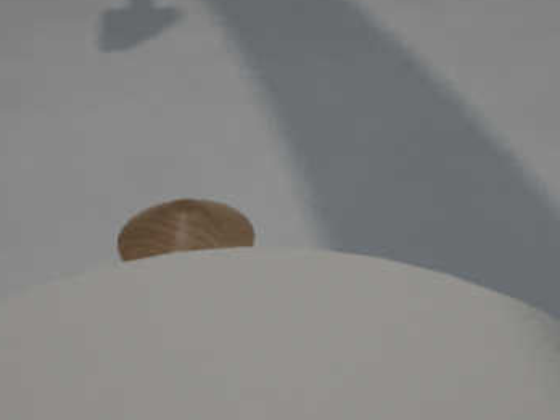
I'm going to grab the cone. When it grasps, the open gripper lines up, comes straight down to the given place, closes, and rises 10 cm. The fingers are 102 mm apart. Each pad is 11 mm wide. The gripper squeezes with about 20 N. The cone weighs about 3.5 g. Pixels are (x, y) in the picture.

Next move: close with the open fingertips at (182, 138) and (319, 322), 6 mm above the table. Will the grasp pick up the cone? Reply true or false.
false
